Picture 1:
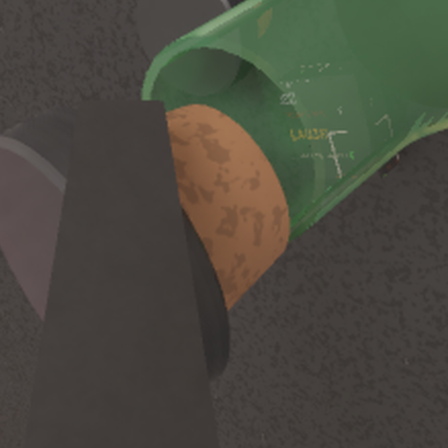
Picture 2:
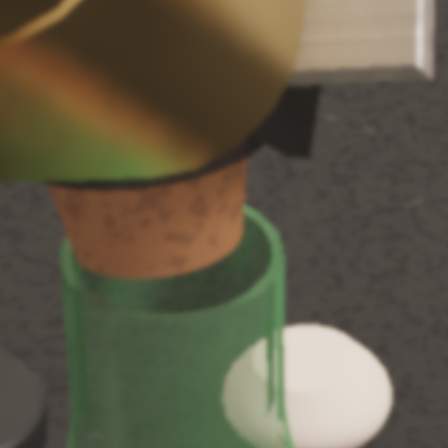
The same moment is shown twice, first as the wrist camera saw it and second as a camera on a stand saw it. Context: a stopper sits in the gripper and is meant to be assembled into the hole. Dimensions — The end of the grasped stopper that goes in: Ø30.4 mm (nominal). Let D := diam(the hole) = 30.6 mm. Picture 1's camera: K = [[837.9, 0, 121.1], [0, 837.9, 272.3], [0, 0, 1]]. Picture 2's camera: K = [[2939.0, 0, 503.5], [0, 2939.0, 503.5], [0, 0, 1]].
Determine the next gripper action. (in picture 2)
Swing the stopper's tail end 5° right and 10° to the near side, pivoting on its leading end. Move the stopper 2 mm right and 4 mm to the far side. Then push it straight in.
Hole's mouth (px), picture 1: (226, 146)
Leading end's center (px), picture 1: (225, 185)
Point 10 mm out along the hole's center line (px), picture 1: (182, 177)
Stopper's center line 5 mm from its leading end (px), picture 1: (199, 202)
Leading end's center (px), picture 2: (158, 240)
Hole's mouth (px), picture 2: (172, 253)
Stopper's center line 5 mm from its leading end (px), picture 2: (153, 210)
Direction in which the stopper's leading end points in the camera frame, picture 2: [0.07, 0.85, 0.52]
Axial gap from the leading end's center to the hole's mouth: 6 mm
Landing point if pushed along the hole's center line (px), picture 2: (159, 270)
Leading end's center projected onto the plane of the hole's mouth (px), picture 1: (249, 168)
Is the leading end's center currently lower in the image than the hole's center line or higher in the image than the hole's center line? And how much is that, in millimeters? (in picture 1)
Lower, 5 mm
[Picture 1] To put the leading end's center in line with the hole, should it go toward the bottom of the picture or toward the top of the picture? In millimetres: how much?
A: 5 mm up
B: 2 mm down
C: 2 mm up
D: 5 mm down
A
